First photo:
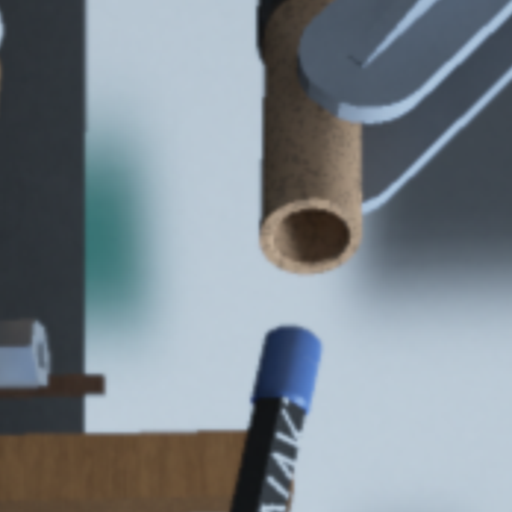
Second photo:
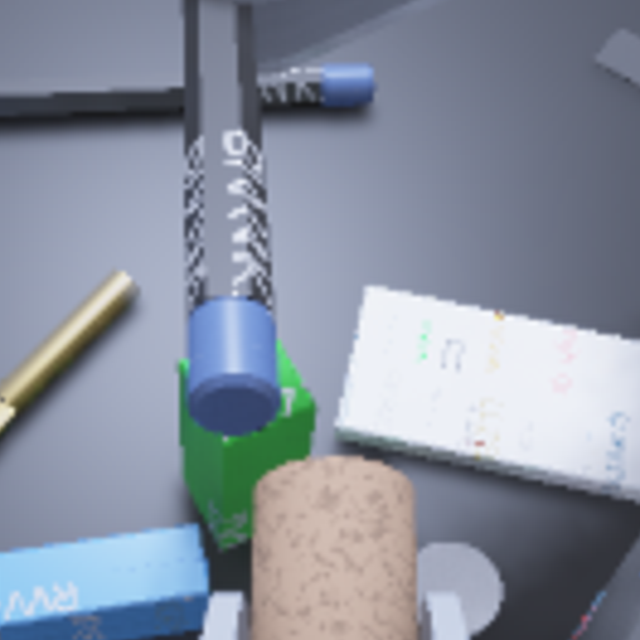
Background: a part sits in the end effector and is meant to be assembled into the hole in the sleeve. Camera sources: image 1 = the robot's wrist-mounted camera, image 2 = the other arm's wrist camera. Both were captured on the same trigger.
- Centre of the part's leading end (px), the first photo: [294, 339]
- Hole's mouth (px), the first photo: [310, 239]
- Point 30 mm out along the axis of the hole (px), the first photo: [309, 396]
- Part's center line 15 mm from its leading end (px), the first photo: [277, 415]
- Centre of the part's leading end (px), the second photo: [234, 411]
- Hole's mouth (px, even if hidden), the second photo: [334, 495]
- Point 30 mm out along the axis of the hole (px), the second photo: [334, 274]
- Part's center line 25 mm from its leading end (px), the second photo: [228, 263]
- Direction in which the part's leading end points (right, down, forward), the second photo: [0.08, 0.74, -0.67]
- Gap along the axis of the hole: 11.4 mm
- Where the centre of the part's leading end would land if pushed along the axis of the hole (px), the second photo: [230, 500]
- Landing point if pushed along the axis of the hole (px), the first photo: [294, 285]
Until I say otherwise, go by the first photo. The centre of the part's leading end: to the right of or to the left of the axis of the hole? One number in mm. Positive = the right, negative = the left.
-2.6
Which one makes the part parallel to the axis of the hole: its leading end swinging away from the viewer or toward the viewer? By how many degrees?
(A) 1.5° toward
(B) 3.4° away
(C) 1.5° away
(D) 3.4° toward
B
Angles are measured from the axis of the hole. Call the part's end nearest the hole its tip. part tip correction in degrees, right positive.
-10.5
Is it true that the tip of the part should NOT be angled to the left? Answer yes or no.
no
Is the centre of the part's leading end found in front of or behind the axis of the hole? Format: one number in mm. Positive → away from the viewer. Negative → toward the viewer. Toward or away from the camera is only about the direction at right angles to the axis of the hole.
11.1
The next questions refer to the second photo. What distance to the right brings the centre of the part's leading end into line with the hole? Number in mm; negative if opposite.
11.3
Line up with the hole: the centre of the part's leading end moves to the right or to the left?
Right
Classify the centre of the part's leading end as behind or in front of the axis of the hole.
Behind
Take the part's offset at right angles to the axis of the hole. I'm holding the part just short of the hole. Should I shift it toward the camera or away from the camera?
I should shift it toward the camera.
